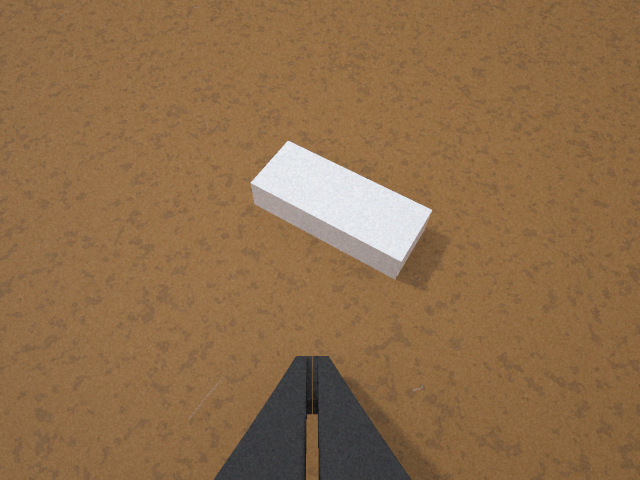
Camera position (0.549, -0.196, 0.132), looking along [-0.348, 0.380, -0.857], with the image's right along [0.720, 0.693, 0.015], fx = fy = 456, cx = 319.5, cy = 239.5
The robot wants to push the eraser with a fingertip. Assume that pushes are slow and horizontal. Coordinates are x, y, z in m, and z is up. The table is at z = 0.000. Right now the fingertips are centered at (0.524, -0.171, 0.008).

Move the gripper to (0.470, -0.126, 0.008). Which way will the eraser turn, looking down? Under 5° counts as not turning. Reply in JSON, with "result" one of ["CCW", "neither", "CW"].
{"result": "CW"}
